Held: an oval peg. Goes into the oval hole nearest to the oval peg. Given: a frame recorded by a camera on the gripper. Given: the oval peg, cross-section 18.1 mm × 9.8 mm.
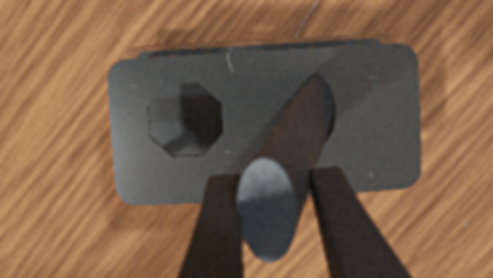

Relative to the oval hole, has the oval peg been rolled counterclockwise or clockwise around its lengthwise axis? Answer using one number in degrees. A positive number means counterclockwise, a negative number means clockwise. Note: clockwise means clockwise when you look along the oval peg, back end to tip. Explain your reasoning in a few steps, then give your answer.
Across its tip, its midline runs from (300, 104) to (333, 103)
Matched to the oval hole, that would run from (300, 104) to (333, 103)
So it's rolled about 0°
So: 0

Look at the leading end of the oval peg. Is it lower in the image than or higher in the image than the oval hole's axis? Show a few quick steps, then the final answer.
Tip at (316, 103), oval hole at (316, 112)
Gap along the axis ≈ 8.1 mm
Pushed straight in, it lands at (314, 100)
Its miss has a component of 12.0 px toward the top of the picture
Scale that way ≈ 3.24 px/mm
Offset = 12.0 / 3.24 = 3.7 mm
So: higher

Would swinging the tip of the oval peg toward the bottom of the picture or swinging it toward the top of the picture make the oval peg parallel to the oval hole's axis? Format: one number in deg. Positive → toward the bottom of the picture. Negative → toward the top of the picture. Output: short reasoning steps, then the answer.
Tip at (316, 103)
50 mm back along its center line: (298, 143)
If it were straight, that would be at (340, 131)
The difference has a component of 12.8 px toward the bottom of the picture
At about 4.36 px/mm, that's 12.8 / 4.36 = 2.9 mm
Its back end leans asin(2.9 / 50) = 3° that way, so its tip points toward the top of the picture
So: 3

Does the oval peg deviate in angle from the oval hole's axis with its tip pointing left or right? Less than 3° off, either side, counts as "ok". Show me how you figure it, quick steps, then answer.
Tip at (316, 103)
50 mm back along its center line: (298, 143)
If it were straight, that would be at (340, 131)
The difference has a component of 40.7 px left
At about 4.41 px/mm, that's 40.7 / 4.41 = 9.2 mm
Its back end leans asin(9.2 / 50) = 11° that way, so its tip points right
So: right
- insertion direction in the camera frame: [-0.01, -0.01, 1.00]
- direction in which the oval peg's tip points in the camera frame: [0.18, -0.07, 0.98]
